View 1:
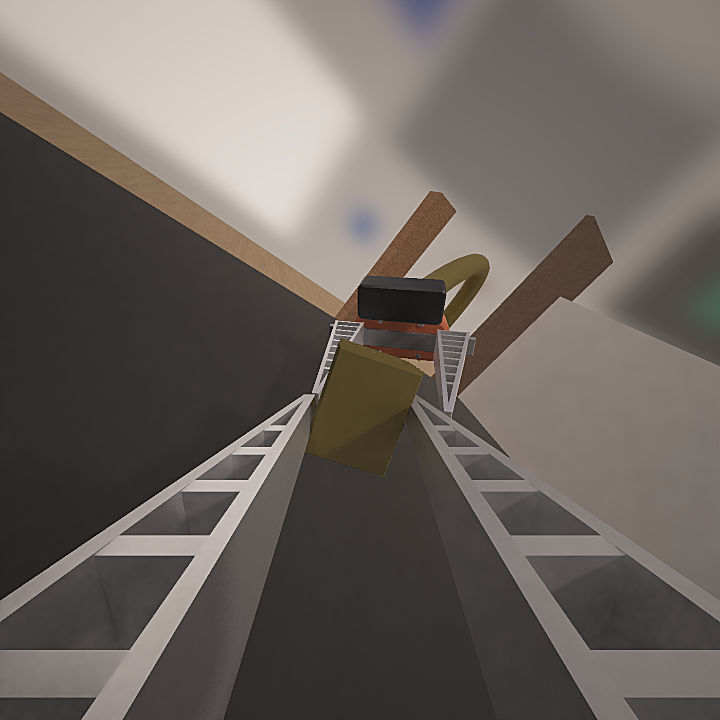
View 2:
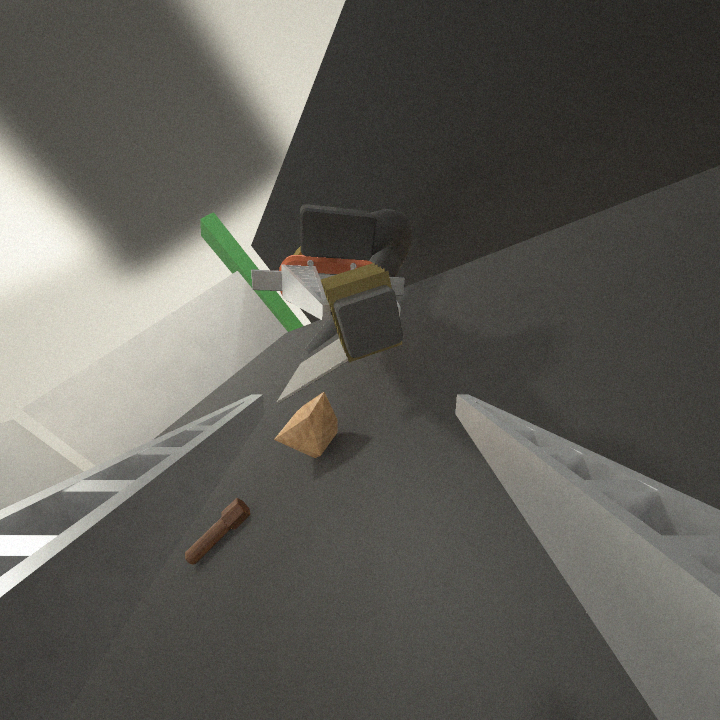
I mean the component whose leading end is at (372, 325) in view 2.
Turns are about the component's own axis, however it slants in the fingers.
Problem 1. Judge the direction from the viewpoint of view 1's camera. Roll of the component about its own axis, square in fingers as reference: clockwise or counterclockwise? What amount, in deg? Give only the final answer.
Clockwise, 19°
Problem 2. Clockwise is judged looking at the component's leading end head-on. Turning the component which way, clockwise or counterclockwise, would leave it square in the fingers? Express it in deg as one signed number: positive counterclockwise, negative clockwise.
-19
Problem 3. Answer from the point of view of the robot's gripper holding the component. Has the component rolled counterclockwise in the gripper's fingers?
No
